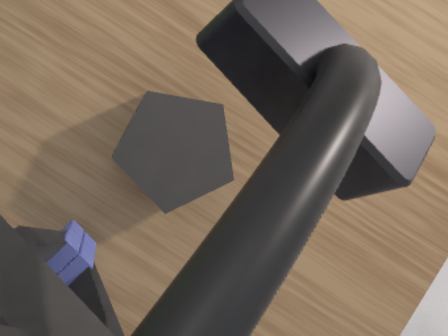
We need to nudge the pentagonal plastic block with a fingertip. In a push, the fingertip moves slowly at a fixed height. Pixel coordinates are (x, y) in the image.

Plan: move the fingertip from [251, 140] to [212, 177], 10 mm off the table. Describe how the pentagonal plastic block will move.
It slides, and turns clockwise by about 35° (seen from above).
